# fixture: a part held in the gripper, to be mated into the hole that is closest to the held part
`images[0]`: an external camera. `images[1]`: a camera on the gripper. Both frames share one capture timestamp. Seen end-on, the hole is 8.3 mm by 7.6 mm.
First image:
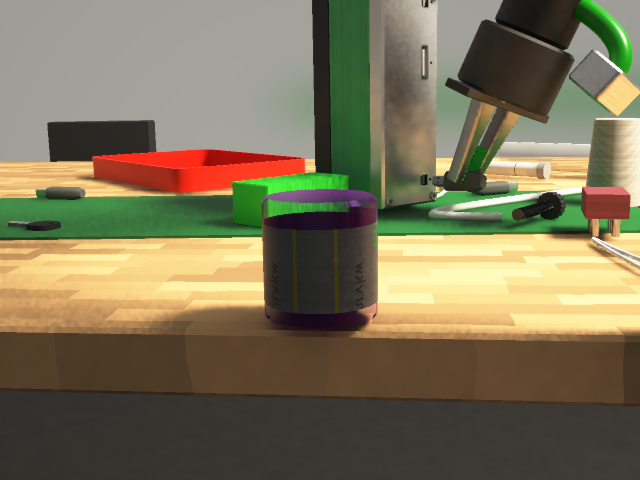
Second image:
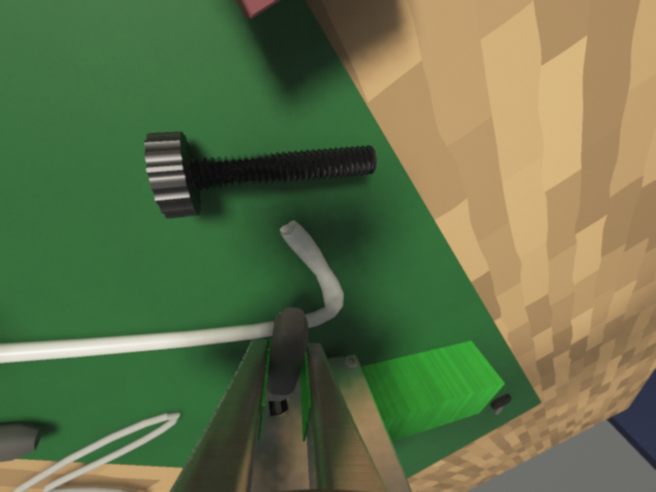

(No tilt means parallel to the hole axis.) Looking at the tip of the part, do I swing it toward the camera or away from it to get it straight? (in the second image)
Toward

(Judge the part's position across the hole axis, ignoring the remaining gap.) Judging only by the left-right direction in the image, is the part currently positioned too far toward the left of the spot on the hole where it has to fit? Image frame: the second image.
Yes

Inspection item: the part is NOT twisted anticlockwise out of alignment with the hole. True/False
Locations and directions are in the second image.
True
